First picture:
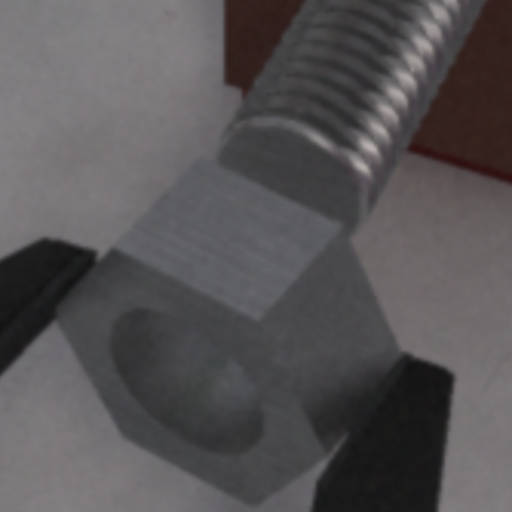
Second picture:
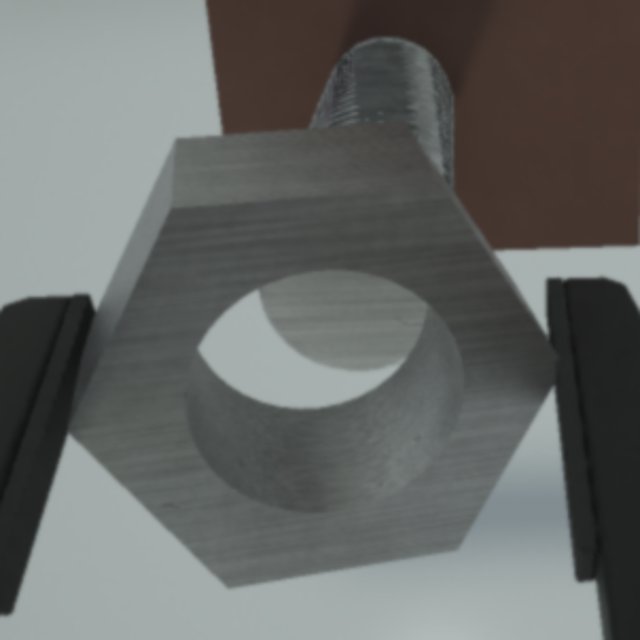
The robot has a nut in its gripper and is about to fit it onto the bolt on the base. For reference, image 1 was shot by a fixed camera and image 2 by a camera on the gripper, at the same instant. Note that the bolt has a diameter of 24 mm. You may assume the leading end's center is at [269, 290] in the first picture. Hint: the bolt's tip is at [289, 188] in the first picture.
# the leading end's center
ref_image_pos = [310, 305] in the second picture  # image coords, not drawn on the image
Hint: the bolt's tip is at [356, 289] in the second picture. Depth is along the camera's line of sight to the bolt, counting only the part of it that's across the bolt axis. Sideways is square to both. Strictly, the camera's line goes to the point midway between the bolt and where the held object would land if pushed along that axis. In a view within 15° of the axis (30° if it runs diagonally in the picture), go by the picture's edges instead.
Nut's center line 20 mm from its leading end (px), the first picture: [187, 381]
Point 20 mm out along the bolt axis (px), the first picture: [233, 284]
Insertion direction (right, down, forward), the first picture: [0.35, -0.74, 0.57]
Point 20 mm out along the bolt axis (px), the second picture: [342, 366]
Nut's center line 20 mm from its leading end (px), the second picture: [328, 394]
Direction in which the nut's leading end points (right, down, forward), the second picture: [-0.28, -0.41, 0.87]
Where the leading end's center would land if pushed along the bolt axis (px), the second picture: [324, 252]
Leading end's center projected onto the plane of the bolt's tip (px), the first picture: [309, 219]

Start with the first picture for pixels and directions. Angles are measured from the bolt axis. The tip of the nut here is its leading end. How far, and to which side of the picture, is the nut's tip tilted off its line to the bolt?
10.1° to the right

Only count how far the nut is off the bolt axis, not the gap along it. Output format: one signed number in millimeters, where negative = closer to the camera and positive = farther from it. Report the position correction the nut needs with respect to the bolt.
-3.4

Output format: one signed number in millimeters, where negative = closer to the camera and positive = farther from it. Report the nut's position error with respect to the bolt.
3.4

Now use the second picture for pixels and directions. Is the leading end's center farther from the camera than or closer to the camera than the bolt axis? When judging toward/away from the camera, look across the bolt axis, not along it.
Closer

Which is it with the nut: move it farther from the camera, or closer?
Move it farther from the camera, 3.7 mm.
